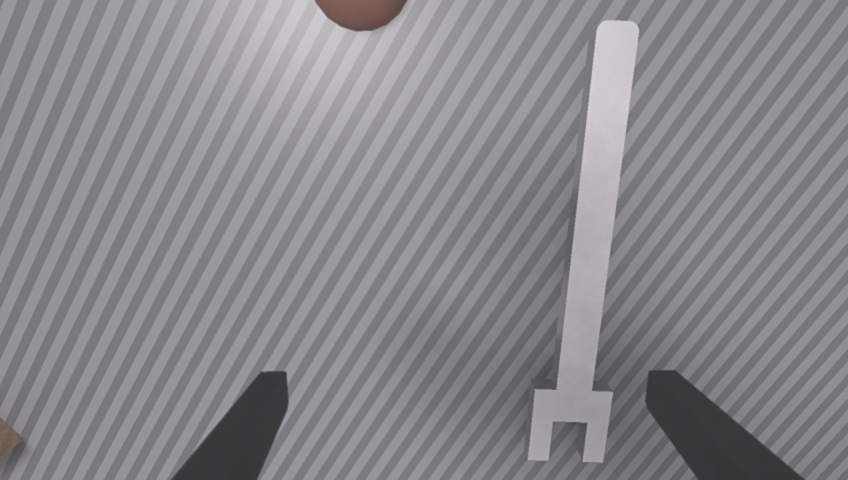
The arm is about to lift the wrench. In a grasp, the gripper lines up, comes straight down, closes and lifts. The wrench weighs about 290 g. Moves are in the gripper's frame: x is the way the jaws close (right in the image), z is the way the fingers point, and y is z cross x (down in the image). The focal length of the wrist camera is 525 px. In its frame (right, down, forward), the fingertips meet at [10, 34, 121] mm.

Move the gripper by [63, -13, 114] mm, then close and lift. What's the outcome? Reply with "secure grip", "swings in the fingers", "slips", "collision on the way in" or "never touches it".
secure grip

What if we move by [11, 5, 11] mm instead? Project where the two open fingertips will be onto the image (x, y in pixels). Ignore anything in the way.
[344, 381] and [671, 380]

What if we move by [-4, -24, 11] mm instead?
[274, 272] and [620, 271]

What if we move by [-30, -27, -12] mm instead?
[111, 296] and [532, 295]

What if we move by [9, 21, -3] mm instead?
[328, 471] and [679, 470]
